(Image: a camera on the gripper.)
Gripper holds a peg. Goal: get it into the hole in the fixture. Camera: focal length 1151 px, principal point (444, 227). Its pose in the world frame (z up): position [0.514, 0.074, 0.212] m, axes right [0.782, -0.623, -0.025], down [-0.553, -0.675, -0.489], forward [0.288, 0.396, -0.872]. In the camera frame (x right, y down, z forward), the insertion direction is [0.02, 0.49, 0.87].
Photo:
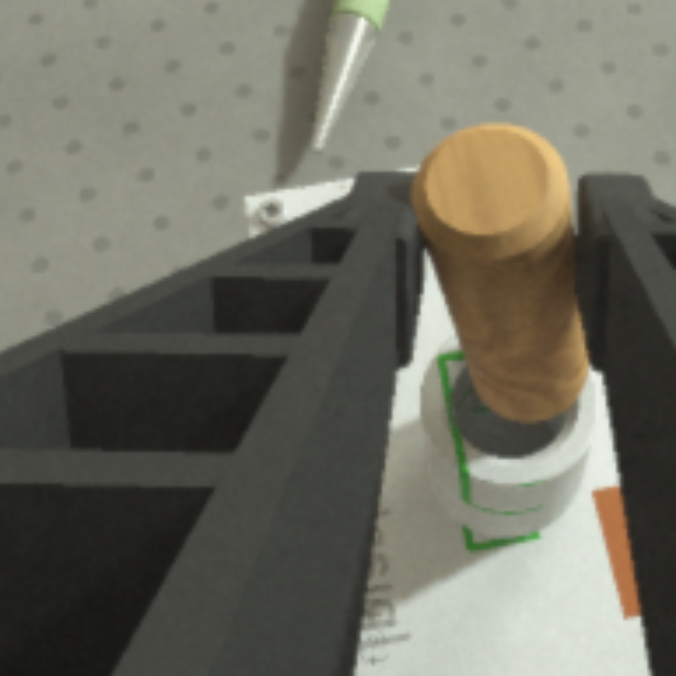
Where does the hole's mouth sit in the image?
(509, 398)

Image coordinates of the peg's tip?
(530, 370)

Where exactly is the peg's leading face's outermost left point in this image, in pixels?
(486, 368)

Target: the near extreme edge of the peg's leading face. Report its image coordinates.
(527, 413)

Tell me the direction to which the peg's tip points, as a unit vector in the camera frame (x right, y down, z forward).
[0.15, 0.48, 0.86]

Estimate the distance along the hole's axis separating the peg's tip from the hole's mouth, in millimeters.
1.0 mm

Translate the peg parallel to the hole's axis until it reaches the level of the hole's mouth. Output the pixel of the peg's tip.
(530, 373)

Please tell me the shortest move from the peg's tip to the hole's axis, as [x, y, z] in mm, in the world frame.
[-5.0, -1.1, 0.0]

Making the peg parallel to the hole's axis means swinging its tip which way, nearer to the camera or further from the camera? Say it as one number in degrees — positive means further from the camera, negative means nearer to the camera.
-1

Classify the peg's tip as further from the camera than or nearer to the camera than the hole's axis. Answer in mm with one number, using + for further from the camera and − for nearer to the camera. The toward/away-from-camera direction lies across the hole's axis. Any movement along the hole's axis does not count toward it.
4.3

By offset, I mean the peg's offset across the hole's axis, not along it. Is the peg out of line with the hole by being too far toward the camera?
No

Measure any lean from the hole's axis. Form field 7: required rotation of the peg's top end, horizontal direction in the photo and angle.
Right, 7°

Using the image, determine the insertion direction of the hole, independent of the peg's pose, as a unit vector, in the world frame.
[0.00, 0.00, -1.00]

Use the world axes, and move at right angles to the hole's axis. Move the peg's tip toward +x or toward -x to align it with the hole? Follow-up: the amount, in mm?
-x, 5.0 mm
